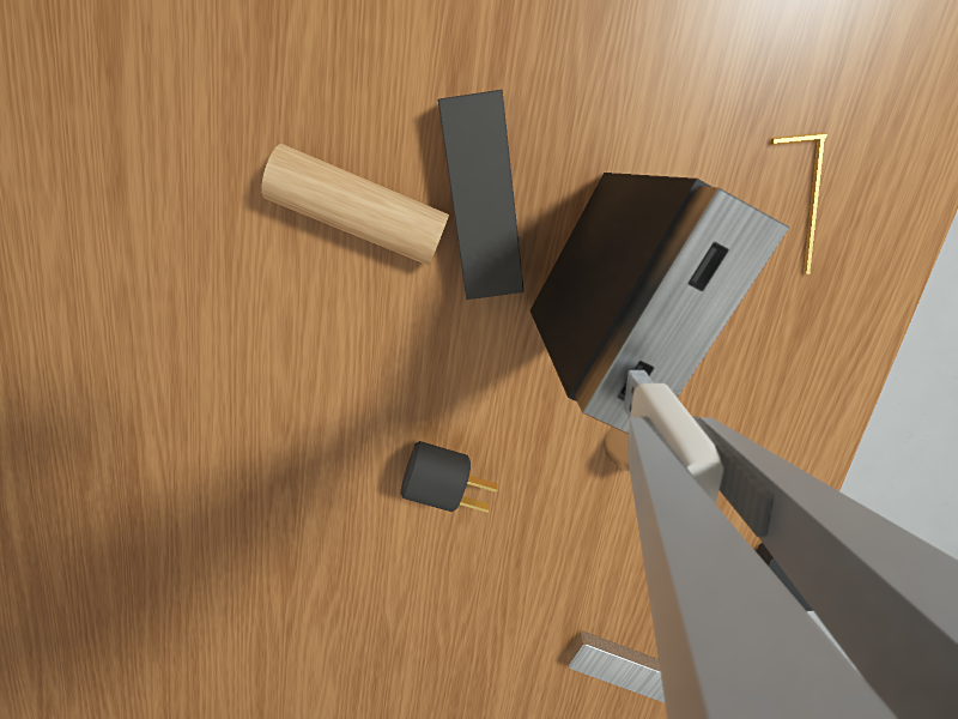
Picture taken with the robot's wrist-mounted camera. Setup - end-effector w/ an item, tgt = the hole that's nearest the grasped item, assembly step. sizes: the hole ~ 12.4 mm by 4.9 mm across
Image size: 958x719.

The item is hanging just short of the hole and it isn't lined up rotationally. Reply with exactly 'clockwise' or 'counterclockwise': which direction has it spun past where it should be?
counterclockwise

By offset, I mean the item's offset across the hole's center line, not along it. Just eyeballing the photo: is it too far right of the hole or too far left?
It's too far left.

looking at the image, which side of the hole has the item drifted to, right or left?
left

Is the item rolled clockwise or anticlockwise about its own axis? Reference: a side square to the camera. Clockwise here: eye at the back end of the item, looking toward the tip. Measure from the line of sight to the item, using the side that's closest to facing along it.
Clockwise

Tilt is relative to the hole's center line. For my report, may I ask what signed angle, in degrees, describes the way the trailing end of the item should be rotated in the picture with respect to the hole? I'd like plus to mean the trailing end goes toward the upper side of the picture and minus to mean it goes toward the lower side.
+5°

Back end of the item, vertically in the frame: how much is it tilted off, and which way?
5°, down

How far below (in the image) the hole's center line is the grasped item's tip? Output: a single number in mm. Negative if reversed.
+1

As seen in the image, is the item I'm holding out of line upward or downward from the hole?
downward

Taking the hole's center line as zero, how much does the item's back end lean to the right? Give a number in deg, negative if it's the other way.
+2

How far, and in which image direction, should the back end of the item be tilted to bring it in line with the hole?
2° to the left

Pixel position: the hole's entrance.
(635, 382)

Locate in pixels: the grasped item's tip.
(633, 389)

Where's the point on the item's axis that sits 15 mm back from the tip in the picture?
(651, 416)

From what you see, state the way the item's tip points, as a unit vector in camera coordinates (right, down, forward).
[-0.04, -0.41, 0.91]

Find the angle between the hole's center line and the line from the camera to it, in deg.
27

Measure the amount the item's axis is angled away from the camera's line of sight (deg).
32

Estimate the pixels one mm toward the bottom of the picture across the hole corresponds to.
3.4

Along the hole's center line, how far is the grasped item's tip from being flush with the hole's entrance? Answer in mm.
2 mm

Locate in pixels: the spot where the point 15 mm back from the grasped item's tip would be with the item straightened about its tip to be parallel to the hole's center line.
(650, 412)

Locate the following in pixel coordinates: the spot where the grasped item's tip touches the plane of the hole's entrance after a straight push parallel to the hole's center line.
(631, 386)

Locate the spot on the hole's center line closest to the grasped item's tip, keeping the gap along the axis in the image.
(637, 385)
